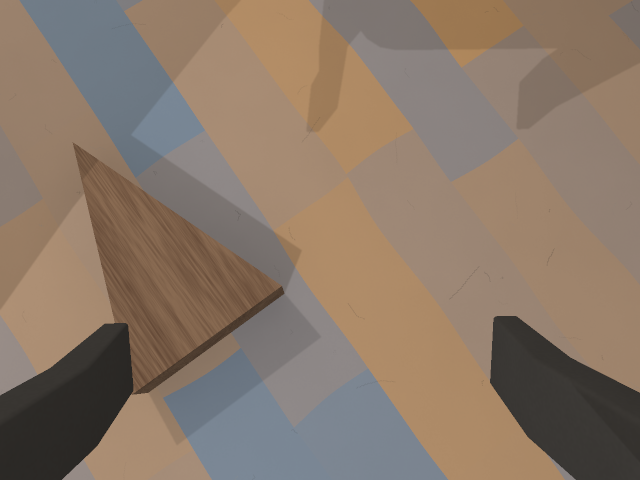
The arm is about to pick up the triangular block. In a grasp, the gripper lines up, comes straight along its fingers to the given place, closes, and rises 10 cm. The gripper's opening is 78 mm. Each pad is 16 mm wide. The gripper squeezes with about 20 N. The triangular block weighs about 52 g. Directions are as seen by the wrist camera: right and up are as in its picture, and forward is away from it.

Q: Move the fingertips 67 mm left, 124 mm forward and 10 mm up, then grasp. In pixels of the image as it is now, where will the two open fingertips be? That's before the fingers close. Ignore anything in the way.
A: (69, 275) and (251, 272)

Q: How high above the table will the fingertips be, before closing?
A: 9 mm

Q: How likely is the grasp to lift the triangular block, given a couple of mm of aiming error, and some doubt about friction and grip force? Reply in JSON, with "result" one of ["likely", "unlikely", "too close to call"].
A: {"result": "unlikely"}

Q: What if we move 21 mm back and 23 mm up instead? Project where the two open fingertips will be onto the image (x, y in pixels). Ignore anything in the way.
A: (91, 252) and (526, 245)
